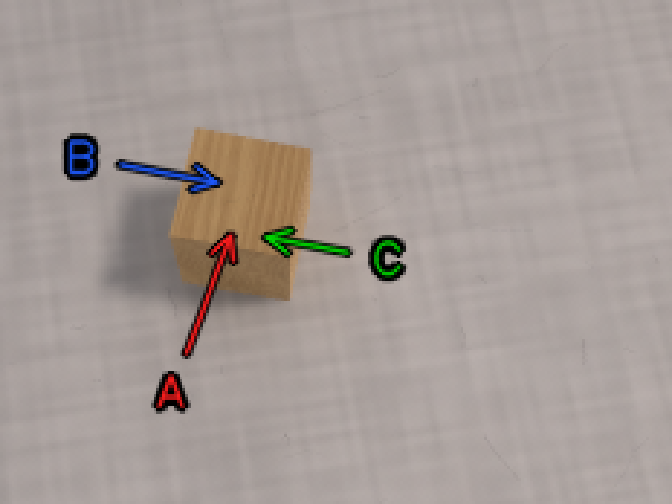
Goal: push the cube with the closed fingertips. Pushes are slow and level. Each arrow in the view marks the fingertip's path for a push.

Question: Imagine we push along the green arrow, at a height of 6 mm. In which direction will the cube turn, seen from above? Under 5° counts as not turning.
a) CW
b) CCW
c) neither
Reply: c
